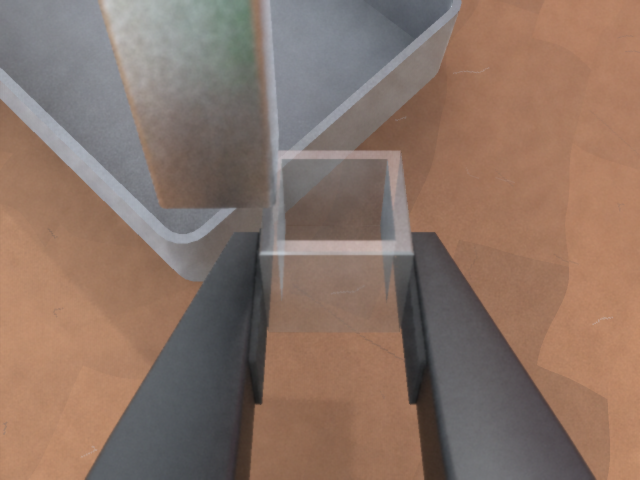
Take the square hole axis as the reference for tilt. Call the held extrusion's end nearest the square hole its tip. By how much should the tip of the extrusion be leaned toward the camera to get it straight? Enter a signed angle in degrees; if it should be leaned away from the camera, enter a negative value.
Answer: 2°
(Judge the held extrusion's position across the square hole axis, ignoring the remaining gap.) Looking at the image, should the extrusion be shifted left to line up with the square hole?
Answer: No
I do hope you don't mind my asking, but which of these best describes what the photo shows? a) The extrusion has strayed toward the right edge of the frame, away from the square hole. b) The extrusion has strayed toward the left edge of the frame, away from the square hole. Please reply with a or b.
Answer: b
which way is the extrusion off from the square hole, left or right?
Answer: left
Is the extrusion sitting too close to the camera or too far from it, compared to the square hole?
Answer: Too far
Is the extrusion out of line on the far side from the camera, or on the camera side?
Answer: On the far side from the camera, 2.5 mm.
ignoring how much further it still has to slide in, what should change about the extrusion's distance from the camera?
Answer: make it closer
